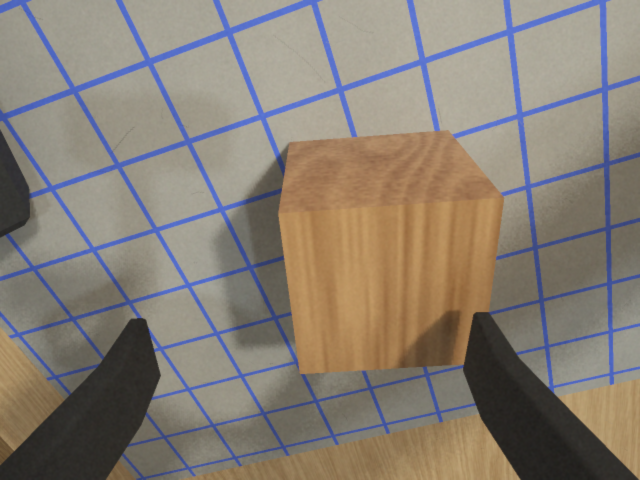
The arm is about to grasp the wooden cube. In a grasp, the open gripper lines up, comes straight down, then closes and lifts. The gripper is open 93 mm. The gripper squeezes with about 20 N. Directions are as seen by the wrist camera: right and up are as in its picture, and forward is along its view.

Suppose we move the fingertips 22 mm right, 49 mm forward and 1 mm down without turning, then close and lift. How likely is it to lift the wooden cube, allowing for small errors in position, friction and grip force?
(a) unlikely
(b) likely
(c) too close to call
c

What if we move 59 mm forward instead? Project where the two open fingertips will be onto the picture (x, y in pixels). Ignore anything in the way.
(203, 316) and (423, 312)

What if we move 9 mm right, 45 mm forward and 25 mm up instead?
(217, 259) and (454, 255)
